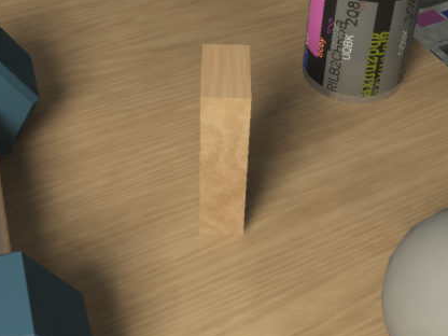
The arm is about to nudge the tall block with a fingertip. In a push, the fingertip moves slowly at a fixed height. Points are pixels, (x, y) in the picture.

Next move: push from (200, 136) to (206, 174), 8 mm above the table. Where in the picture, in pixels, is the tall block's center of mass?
(223, 143)

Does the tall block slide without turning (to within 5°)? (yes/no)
no
